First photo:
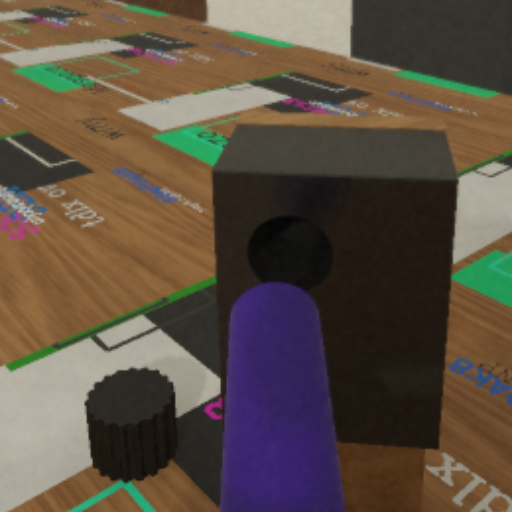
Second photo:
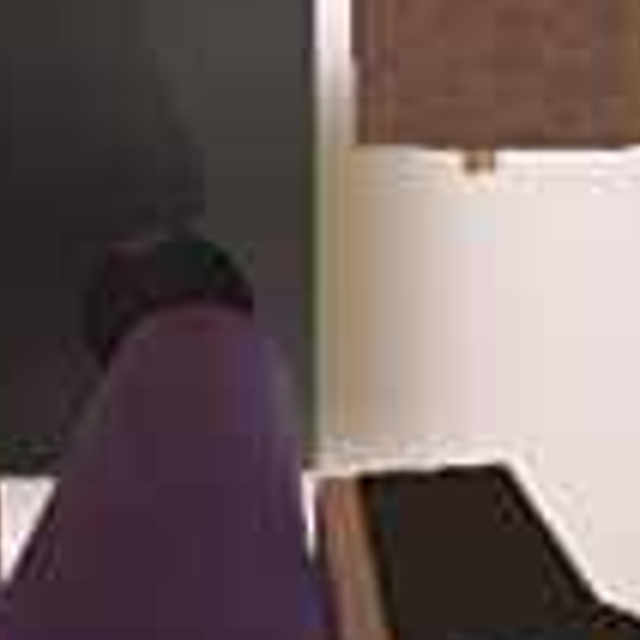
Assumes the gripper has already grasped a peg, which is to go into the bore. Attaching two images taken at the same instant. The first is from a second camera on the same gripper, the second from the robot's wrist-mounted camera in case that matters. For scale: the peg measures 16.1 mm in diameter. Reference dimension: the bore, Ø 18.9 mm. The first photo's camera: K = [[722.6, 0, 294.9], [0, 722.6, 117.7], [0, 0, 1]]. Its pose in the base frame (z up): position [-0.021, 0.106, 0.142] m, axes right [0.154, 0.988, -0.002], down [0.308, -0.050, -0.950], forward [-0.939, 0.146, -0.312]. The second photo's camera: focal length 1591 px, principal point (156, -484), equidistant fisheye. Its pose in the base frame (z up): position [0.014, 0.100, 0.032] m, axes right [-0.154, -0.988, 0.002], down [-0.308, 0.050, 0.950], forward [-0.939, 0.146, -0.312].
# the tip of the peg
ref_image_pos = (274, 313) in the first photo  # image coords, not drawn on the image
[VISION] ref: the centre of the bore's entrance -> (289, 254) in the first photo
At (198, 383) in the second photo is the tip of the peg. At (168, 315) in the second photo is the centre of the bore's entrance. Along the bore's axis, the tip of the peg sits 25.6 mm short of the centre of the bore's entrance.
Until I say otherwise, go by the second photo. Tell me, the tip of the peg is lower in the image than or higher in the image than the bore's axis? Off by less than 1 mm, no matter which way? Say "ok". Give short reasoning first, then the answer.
Tip at (198, 383), bore at (168, 315)
Gap along the axis ≈ 25.6 mm
Pushed straight in, it lands at (167, 332)
Its miss has a component of 16.9 px toward the bottom of the picture
Scale that way ≈ 8.71 px/mm
Offset = 16.9 / 8.71 = 1.9 mm
=> Lower
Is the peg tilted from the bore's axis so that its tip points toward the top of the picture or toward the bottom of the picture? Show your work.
Tip at (198, 383)
50 mm back along its center line: (176, 523)
If it were straight, that would be at (300, 547)
The difference has a component of 27.5 px toward the top of the picture
At about 14.17 px/mm, that's 27.5 / 14.17 = 1.9 mm
Its rear end leans asin(1.9 / 50) = 2° that way, so its tip points toward the bottom of the picture
=> Down
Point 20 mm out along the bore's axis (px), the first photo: (278, 306)
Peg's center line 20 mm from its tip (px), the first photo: (277, 390)
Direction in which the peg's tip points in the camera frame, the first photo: [-0.05, -0.35, 0.94]
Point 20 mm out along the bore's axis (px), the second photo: (191, 351)
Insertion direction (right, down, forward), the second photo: [-0.10, 0.31, 0.94]
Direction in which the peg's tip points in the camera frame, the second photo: [0.05, 0.35, 0.94]
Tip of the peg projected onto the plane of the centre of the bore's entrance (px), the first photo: (289, 246)
